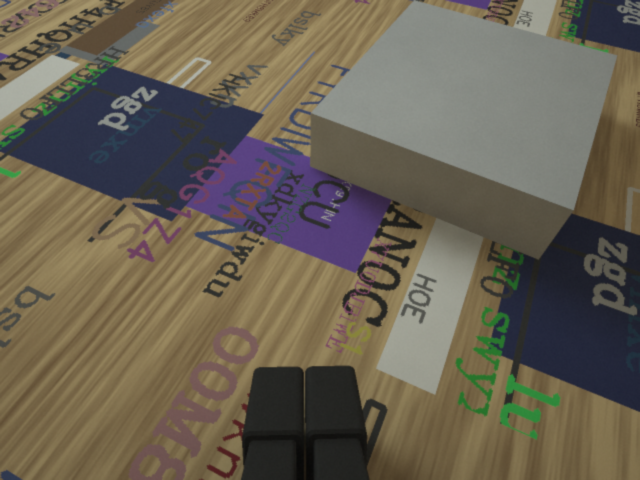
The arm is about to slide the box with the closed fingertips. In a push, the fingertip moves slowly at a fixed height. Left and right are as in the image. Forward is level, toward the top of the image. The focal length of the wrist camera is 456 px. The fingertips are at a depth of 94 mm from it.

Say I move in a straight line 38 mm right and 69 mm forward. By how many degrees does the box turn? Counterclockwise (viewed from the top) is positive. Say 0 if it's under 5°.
0

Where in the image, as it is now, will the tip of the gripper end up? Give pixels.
(435, 166)

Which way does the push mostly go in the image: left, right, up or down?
up

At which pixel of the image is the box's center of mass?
(466, 109)

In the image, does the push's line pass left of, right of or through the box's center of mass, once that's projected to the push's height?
Through it
